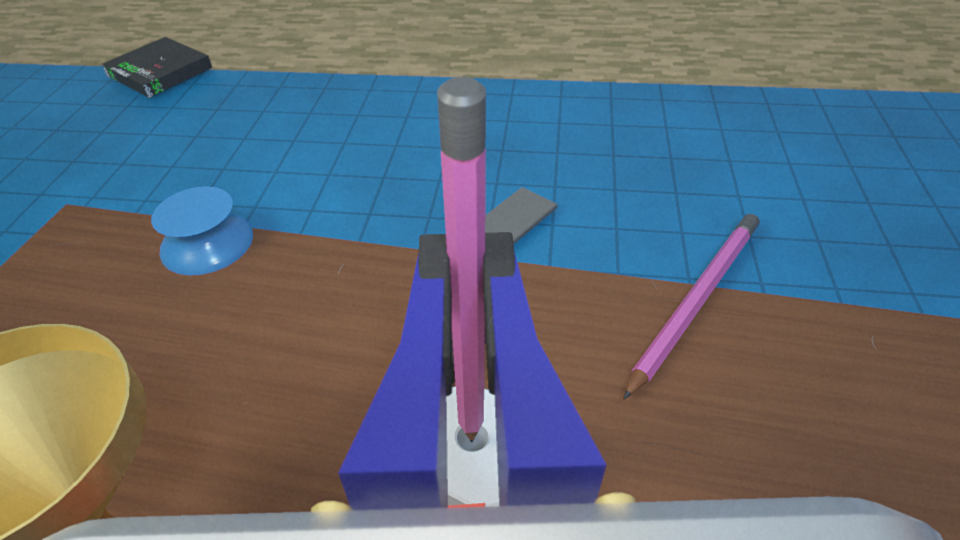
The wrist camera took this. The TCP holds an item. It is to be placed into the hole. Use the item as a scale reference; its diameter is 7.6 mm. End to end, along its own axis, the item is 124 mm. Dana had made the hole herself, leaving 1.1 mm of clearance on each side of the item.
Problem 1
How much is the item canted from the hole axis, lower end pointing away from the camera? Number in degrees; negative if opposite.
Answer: 5
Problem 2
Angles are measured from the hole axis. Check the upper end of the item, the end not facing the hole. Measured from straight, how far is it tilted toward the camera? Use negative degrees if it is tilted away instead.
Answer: 5°
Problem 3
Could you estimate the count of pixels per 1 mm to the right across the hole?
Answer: 3.2
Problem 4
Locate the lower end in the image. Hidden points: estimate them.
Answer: (471, 441)
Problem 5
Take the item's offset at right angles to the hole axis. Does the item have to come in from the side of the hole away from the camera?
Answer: No
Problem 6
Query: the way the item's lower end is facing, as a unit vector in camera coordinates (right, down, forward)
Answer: [0.02, 0.64, 0.77]
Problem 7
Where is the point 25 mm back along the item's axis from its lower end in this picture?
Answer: (470, 401)
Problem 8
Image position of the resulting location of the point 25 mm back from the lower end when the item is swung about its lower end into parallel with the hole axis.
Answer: (468, 395)
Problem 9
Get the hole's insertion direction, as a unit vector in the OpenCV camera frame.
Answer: [0.04, 0.70, 0.71]
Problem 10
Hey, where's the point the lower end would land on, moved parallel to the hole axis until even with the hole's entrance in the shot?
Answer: (471, 443)
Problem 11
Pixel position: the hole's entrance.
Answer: (472, 435)
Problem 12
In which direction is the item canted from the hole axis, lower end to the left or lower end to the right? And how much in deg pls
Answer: 1 degree left
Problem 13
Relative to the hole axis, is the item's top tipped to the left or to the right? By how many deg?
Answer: 1 degree right
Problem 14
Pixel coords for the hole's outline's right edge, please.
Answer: (488, 434)
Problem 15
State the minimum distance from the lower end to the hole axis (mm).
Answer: 3
